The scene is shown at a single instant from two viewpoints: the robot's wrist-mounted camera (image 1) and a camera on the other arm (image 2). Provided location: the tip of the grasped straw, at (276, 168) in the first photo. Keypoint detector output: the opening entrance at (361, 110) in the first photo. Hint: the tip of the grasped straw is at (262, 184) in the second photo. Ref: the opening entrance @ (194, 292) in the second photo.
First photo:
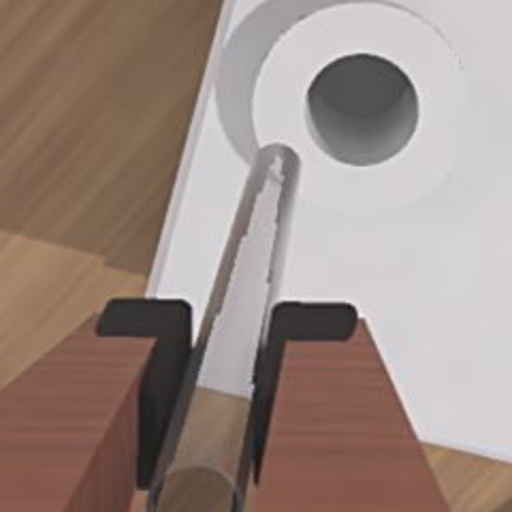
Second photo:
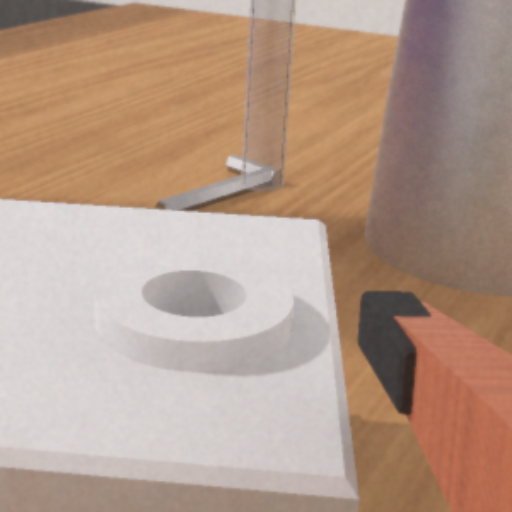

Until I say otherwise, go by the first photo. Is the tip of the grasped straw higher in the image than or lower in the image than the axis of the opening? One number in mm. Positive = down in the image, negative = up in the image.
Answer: +3.9
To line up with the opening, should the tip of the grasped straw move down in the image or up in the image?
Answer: up
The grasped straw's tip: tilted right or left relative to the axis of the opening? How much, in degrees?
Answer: 0°
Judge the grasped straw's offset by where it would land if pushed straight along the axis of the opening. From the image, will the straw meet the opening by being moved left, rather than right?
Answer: No
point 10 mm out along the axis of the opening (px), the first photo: (361, 126)
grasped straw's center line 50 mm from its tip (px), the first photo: (242, 308)
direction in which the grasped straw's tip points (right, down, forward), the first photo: [-0.05, -0.15, 0.99]
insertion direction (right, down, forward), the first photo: [-0.06, -0.15, 0.99]
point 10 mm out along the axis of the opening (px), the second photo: (196, 229)
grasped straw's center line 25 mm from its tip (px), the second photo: (272, 19)
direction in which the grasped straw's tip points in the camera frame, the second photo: [-0.03, 0.97, 0.25]
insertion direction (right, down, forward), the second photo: [-0.03, 0.97, 0.25]
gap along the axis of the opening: 15.2 mm
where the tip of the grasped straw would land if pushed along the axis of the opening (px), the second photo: (257, 277)
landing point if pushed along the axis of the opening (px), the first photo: (282, 139)
